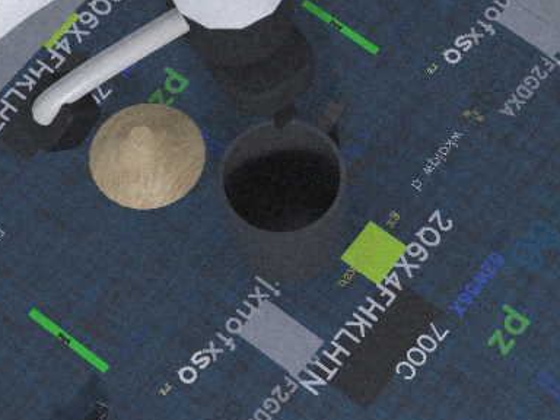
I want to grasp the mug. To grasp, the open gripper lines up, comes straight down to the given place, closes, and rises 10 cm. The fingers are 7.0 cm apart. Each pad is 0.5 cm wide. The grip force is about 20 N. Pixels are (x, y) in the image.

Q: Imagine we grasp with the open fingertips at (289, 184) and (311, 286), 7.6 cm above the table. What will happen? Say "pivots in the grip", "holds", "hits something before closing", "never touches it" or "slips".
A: holds
